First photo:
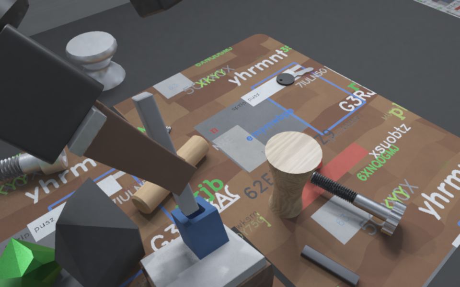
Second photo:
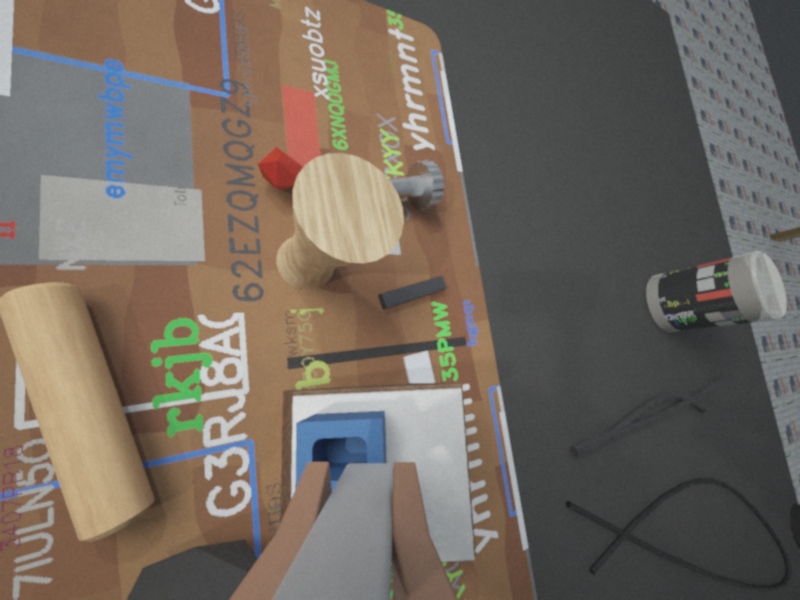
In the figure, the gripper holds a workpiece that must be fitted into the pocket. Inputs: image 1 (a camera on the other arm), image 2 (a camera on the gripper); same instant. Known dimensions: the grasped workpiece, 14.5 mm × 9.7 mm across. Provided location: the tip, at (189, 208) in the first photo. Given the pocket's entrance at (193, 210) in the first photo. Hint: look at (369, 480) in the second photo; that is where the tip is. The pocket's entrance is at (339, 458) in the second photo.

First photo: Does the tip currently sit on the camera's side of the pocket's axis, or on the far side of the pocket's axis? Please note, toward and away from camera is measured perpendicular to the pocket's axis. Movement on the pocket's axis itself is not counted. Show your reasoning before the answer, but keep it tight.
The first photo: tip at (189, 208), pocket at (193, 210)
The second photo: tip at (369, 480), pocket at (339, 458)
Let g be the gap along the axis, d the offset away from the first photo's camera, and s the offset to the right in the first photo
s ≈ -2.0 mm
In the first photo it looks 2.0 mm out along the axis: 0.86 g + 0.5 d = 2.0
In the second photo it looks 11.0 mm across the axis (right is positive): -0.91 d - 0.41 s = 11.0
Solving: g = 8.8 mm, d = -11.2 mm
=> Camera's side
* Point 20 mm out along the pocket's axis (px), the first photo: (182, 186)
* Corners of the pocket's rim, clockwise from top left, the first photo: (179, 210), (195, 201), (207, 210), (190, 220)
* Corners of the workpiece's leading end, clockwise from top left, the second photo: (347, 464), (392, 464), (392, 496), (346, 496)
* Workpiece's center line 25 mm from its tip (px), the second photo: (361, 511)
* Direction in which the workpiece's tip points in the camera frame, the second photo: [-0.01, 0.20, 0.98]
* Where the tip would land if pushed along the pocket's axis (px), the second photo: (371, 472)
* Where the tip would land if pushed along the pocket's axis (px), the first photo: (193, 219)

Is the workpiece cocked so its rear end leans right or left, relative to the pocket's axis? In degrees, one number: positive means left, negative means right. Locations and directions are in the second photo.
0

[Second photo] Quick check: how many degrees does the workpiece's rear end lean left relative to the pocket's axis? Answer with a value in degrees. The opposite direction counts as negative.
0
